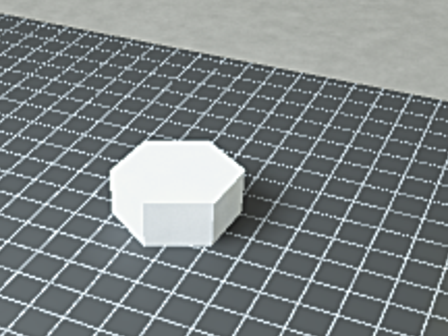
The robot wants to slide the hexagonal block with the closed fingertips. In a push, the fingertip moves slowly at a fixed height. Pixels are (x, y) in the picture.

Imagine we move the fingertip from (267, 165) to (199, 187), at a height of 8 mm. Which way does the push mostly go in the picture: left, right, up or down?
left

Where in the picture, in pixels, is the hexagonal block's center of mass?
(177, 191)

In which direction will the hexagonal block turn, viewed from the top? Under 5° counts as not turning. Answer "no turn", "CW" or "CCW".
no turn
